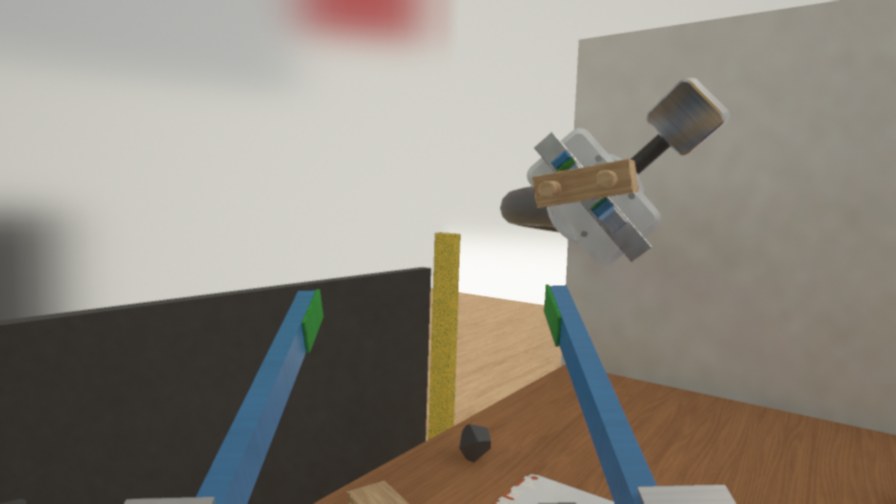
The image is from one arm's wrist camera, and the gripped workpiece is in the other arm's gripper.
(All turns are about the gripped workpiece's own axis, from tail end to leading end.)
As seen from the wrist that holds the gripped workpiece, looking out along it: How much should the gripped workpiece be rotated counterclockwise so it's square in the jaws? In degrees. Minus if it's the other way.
-31.3
